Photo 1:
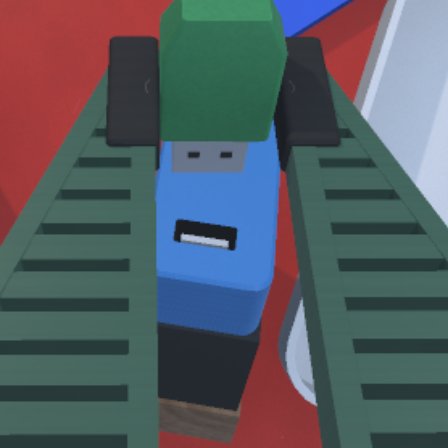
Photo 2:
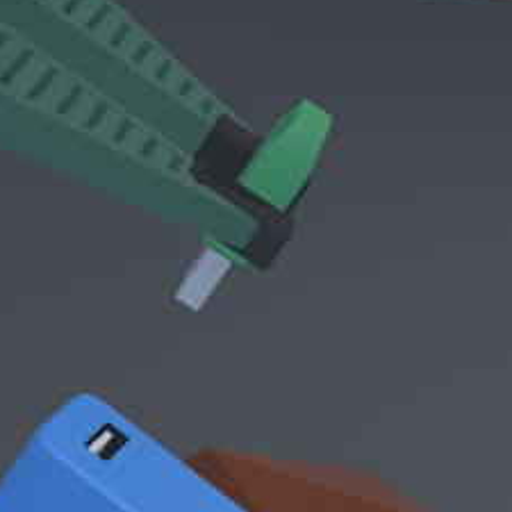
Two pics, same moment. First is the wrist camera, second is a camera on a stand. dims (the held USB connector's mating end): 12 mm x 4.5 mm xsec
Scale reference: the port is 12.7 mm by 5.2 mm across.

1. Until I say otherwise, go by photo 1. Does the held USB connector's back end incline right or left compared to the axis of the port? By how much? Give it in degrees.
0 degrees
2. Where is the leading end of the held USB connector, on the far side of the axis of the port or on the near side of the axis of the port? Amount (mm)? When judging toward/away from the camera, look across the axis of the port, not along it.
near side, 3.1 mm
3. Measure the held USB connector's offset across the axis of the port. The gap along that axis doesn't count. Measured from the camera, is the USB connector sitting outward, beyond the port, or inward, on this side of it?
Inward
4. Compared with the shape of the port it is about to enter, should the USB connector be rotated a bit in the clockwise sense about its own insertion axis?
Yes
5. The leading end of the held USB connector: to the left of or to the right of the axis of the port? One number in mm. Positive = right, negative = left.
-1.5
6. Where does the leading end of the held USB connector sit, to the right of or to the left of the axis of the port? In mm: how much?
left, 1.5 mm
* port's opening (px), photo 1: (205, 234)
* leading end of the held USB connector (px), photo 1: (206, 161)
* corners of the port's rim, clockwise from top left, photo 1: (176, 218), (237, 227), (235, 251), (172, 241)
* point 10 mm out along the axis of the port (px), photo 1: (208, 210)
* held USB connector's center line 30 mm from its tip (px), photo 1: (221, 46)
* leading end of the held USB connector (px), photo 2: (191, 292)
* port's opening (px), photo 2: (107, 441)
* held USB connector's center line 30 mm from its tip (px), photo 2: (287, 157)
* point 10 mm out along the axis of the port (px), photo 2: (136, 399)
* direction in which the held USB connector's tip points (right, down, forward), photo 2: [-0.54, 0.76, 0.36]
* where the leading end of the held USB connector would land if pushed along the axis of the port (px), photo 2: (96, 428)
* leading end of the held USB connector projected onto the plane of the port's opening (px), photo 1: (196, 247)
